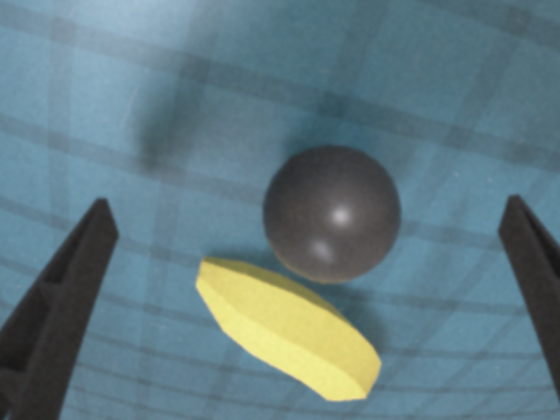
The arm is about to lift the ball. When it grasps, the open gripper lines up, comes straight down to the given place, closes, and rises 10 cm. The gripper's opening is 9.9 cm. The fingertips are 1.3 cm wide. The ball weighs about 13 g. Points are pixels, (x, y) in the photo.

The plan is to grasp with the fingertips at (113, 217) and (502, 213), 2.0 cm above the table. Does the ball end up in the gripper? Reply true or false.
true
